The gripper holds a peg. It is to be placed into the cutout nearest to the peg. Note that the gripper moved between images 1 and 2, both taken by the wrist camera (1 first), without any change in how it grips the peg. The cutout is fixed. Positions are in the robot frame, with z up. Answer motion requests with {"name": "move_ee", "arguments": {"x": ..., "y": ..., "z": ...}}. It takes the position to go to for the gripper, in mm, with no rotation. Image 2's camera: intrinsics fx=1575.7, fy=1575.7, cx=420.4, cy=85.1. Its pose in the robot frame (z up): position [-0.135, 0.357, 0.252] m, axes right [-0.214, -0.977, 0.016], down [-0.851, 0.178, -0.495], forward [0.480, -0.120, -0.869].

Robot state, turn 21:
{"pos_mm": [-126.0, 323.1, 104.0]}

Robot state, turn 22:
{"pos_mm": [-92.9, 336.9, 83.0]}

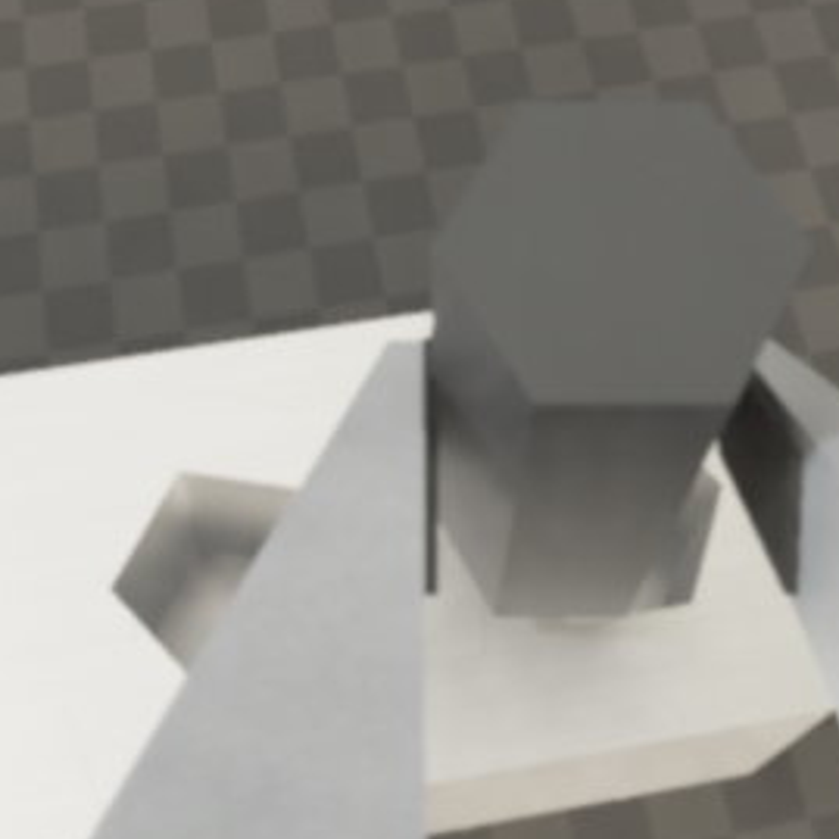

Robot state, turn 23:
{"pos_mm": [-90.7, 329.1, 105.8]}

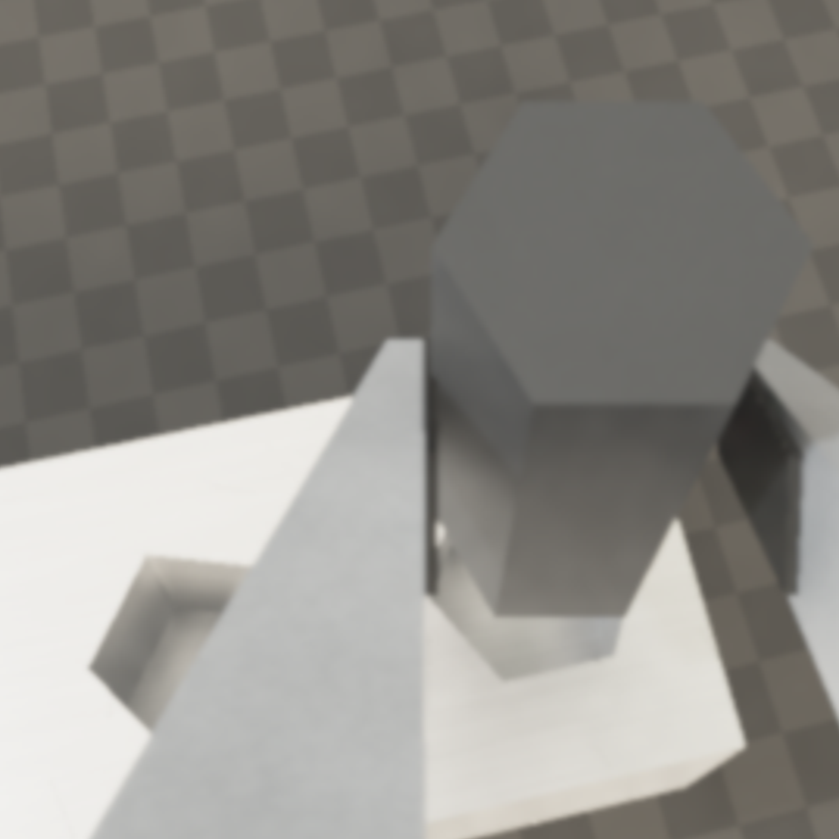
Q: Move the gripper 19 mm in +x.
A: {"name": "move_ee", "arguments": {"x": -71.7, "y": 329.1, "z": 105.8}}
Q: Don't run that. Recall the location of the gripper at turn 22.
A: [-92.9, 336.9, 83.0]
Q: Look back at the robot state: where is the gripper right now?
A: [-90.7, 329.1, 105.8]
